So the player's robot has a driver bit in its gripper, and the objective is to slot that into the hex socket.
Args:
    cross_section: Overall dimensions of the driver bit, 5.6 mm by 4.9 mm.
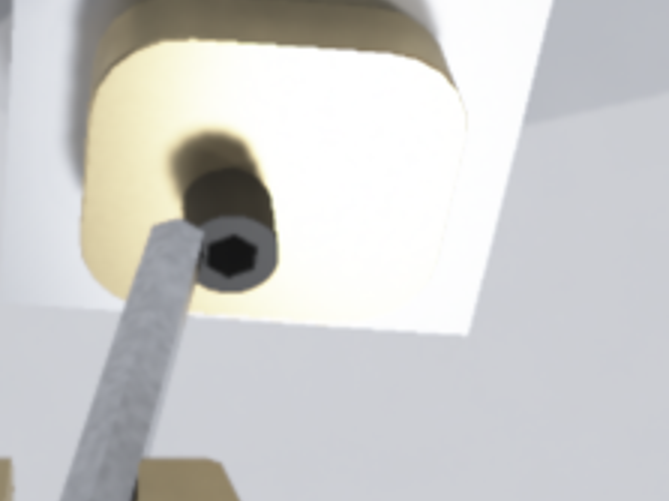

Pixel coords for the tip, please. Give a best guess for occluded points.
(178,238)

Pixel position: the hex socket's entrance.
(231,256)

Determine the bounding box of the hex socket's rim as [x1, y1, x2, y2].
[205, 234, 258, 277]

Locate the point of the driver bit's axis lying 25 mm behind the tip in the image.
(106,475)

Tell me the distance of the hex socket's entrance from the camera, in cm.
13.1 cm

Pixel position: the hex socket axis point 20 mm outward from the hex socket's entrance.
(244,415)

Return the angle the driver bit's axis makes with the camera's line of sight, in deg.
44.2°

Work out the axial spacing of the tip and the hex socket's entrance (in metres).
0.0103 m

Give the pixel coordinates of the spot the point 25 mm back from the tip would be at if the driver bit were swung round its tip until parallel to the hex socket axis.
(183,475)

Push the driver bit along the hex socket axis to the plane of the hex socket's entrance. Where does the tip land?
(176,166)

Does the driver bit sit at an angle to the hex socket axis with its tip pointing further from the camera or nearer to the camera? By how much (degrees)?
nearer, 1.0°

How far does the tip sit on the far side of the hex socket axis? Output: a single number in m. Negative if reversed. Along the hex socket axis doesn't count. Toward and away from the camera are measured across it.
-0.0117

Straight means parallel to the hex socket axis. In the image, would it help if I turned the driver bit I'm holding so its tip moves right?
No

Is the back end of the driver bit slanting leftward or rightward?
It slants leftward.
